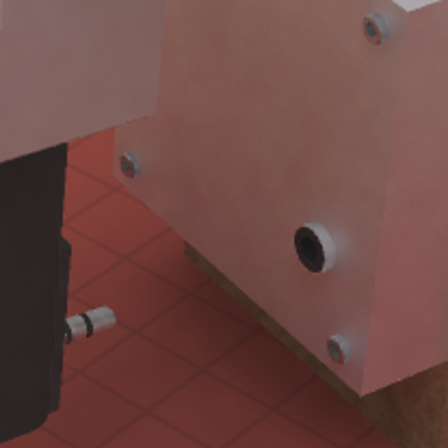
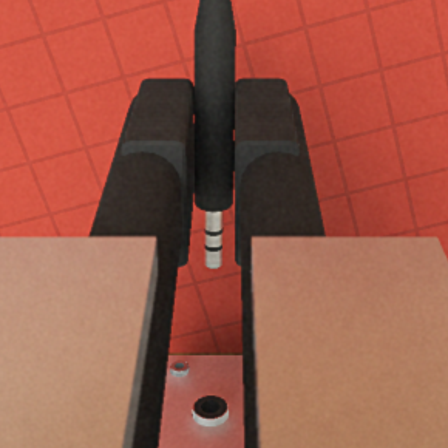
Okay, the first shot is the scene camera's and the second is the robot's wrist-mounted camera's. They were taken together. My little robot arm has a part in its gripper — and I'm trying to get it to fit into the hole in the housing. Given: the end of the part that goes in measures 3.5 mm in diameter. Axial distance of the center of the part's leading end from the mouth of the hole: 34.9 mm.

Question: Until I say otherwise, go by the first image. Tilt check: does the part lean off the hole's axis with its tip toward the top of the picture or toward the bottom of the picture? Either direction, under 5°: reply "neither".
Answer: neither

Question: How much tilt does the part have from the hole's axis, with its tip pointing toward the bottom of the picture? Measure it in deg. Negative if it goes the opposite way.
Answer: +3
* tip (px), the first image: (111, 317)
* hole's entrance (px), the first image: (309, 249)
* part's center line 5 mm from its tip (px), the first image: (81, 326)
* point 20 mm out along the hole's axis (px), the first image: (199, 291)
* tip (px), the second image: (213, 265)
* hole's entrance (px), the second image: (210, 406)
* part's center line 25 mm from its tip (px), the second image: (214, 149)
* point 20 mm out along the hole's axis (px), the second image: (209, 327)
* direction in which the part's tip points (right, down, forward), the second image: [-0.02, 0.91, 0.42]
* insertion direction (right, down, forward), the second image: [0.00, 0.93, 0.38]
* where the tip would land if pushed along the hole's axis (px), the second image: (214, 409)
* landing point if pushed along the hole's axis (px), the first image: (306, 242)
